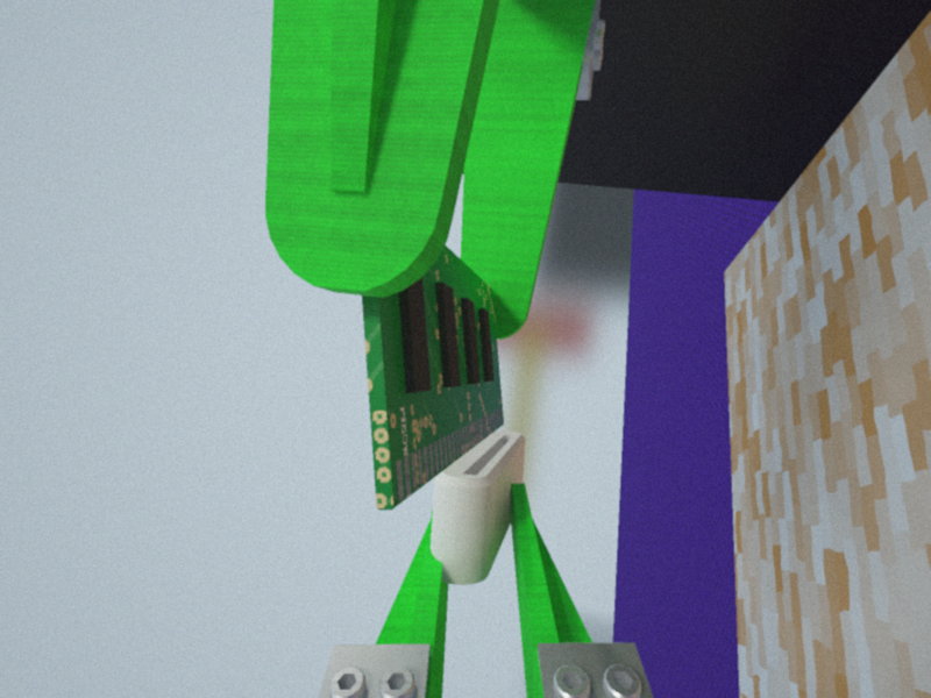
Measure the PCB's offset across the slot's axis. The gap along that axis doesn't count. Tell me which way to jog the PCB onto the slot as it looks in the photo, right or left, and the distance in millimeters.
Right, 5 millimeters
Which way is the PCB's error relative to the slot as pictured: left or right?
Left
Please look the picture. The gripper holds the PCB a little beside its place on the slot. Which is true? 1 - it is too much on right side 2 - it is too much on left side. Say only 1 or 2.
2
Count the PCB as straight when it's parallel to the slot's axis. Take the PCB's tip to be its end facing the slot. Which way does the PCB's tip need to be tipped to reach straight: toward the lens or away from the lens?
Away from the lens, by 2°.
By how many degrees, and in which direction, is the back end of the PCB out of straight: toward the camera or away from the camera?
2°, away from the camera
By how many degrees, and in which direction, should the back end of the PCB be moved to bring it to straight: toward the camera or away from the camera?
2°, toward the camera
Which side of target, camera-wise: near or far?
Near.
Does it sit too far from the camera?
No.
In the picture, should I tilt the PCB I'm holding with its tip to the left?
Yes
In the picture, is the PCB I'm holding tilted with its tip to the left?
No
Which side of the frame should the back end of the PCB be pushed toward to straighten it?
Right
